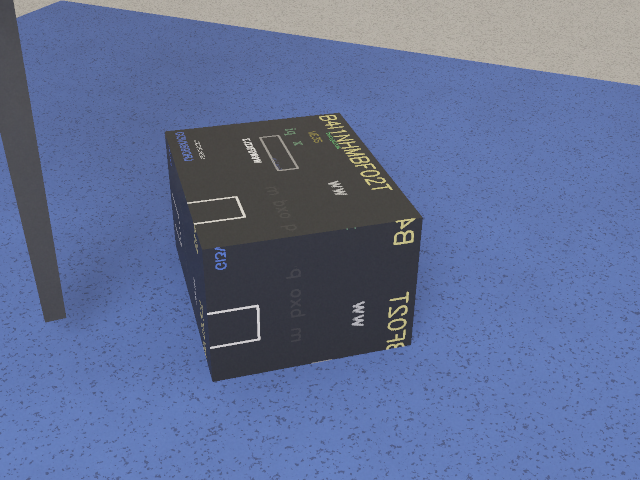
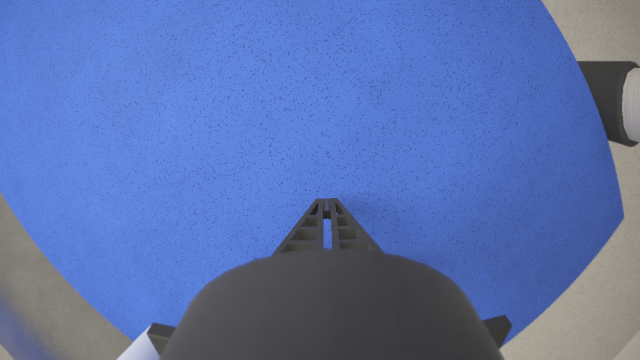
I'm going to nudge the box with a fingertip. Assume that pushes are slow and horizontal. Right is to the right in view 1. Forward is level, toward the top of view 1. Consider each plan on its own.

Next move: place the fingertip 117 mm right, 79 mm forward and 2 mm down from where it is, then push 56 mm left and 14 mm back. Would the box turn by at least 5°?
Yes

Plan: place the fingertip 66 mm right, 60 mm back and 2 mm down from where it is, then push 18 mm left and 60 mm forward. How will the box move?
It slides, and turns clockwise by about 25° (seen from above).

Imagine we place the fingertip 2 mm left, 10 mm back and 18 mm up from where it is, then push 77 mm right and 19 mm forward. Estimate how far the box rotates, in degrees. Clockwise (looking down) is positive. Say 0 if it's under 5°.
-24
